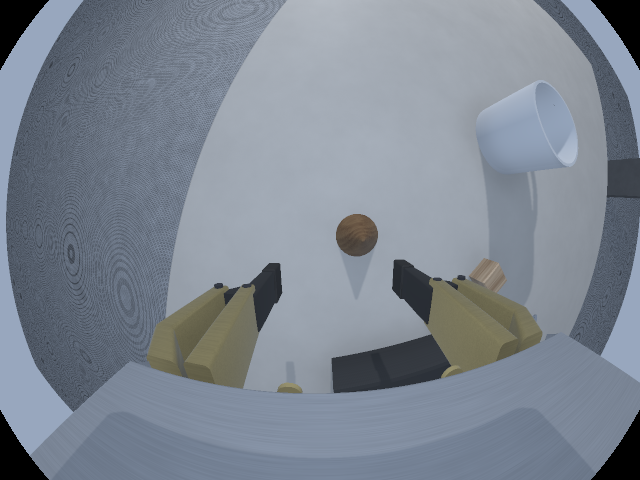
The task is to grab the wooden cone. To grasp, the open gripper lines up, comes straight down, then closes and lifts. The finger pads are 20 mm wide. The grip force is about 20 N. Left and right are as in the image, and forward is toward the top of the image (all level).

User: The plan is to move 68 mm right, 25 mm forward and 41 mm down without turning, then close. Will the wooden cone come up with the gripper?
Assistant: No.

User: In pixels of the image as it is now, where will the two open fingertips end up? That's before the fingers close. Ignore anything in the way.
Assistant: [367, 236] and [446, 235]

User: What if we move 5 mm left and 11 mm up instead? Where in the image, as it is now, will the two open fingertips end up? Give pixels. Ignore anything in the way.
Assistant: [270, 283] and [390, 280]

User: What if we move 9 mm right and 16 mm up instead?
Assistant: [290, 286] and [411, 281]

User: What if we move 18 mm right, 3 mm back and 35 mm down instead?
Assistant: [309, 269] and [399, 266]
